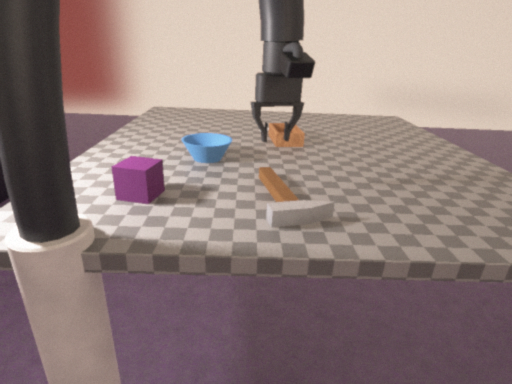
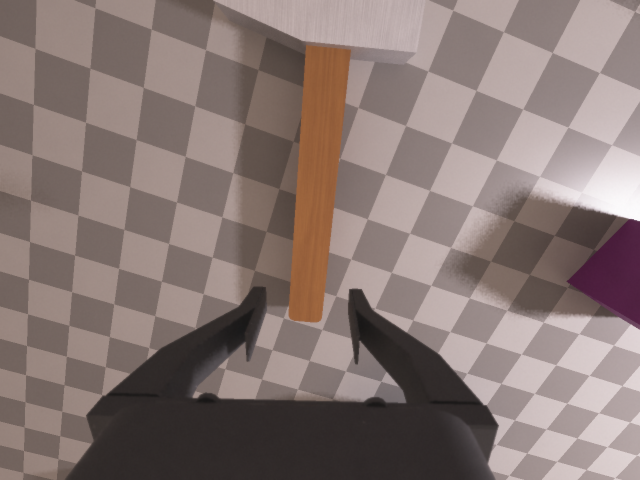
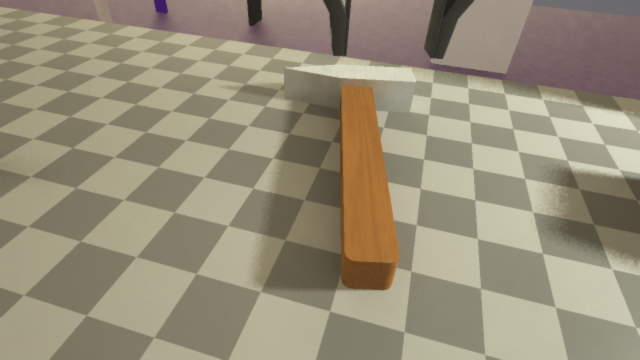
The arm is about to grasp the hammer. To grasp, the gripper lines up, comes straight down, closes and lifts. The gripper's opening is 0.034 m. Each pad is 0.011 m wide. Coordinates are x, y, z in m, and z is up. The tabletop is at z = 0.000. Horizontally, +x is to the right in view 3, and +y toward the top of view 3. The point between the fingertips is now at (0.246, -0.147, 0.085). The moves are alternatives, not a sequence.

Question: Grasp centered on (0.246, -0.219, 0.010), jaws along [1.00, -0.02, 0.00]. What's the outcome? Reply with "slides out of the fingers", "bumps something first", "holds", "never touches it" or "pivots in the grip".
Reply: never touches it

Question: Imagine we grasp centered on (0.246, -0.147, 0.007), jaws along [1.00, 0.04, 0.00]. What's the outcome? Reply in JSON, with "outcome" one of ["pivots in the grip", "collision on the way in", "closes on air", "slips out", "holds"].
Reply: {"outcome": "pivots in the grip"}

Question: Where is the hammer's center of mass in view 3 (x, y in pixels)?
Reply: (359, 93)
